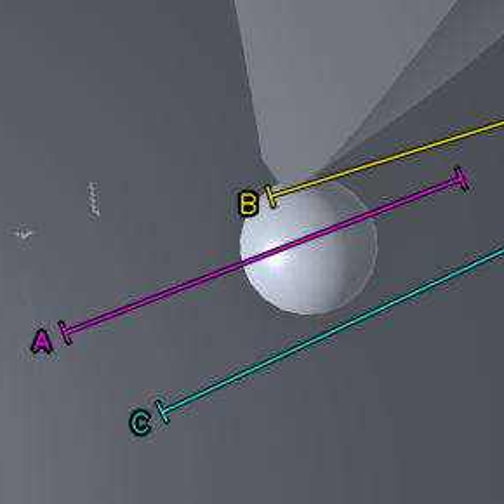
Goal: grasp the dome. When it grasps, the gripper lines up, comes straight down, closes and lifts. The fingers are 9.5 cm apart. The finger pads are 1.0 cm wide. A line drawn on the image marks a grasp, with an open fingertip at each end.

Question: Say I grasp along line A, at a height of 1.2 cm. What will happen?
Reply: It slips out of the fingers as they lift.
